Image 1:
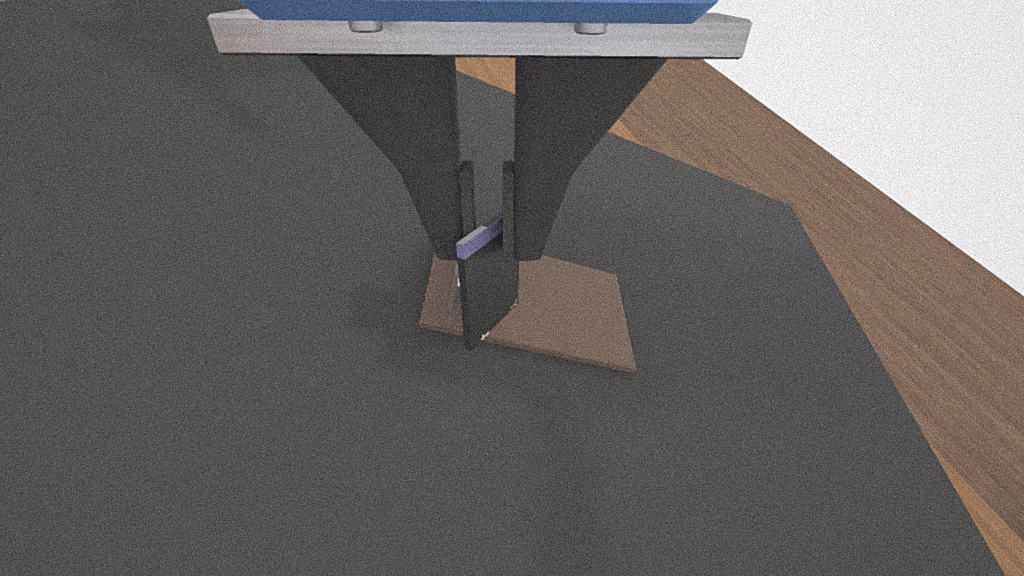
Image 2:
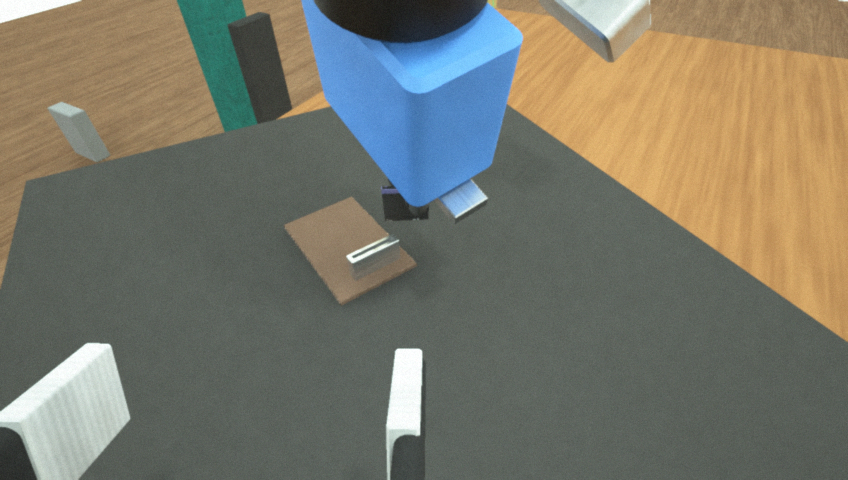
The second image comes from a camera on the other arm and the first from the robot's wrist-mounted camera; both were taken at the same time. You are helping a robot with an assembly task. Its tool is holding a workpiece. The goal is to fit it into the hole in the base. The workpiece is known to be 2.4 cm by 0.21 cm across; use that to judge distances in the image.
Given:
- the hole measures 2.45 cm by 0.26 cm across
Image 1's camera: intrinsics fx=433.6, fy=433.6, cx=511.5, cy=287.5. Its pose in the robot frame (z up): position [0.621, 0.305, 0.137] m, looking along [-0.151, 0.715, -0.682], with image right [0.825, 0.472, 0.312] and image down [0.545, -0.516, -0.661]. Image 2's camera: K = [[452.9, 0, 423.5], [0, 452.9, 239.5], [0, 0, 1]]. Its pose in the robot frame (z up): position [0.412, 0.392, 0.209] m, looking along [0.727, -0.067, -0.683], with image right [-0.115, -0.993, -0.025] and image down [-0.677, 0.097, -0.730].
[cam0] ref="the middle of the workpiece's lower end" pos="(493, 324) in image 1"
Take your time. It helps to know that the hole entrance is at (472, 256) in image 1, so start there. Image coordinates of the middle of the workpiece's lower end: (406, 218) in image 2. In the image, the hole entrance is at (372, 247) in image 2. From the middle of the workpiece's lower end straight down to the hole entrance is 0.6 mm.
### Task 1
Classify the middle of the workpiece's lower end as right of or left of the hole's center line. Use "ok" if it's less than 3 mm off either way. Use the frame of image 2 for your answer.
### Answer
right
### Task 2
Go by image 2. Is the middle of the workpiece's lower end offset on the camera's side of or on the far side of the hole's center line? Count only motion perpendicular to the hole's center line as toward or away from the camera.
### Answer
far side
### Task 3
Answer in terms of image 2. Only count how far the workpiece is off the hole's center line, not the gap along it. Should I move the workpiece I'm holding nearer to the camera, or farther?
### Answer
I should move it nearer.
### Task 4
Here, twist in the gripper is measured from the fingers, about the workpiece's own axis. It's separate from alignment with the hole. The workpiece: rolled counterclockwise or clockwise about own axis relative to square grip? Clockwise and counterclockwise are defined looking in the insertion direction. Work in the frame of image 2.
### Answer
clockwise
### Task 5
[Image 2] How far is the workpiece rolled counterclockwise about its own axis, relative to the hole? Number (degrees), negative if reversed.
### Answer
-32
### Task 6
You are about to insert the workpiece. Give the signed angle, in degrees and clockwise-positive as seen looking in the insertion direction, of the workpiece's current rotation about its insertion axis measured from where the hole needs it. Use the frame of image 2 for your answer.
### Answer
+32°
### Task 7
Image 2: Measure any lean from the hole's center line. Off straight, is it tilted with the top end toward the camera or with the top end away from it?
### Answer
Top toward
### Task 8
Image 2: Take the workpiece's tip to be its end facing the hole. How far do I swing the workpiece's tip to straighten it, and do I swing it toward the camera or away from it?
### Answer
20°, toward the camera
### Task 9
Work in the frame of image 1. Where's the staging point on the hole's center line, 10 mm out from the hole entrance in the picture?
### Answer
(480, 233)
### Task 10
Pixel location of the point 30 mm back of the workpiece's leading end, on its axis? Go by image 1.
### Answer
(490, 229)
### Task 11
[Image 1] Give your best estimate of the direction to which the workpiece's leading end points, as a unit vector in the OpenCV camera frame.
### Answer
[-0.01, 0.81, 0.59]
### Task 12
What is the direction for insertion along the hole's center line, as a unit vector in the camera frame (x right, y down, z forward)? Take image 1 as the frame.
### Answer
[-0.31, 0.66, 0.68]
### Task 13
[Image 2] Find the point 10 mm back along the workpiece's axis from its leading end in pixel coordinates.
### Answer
(406, 209)
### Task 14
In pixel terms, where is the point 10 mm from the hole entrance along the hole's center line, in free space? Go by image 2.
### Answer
(370, 233)
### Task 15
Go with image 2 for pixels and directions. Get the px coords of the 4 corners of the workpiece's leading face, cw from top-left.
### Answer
(385, 218), (428, 216), (428, 219), (385, 221)
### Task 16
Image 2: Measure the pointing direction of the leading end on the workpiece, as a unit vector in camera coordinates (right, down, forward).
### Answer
[-0.02, 0.45, 0.89]
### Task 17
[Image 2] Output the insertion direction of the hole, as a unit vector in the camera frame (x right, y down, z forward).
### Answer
[0.03, 0.73, 0.68]
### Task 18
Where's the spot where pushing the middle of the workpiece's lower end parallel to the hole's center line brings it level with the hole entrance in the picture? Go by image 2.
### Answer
(406, 219)
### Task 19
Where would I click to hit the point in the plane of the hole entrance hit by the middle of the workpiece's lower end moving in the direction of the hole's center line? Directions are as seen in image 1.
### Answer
(492, 326)
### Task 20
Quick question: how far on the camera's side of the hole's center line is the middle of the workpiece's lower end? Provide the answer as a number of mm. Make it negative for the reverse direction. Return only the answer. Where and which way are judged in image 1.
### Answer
24
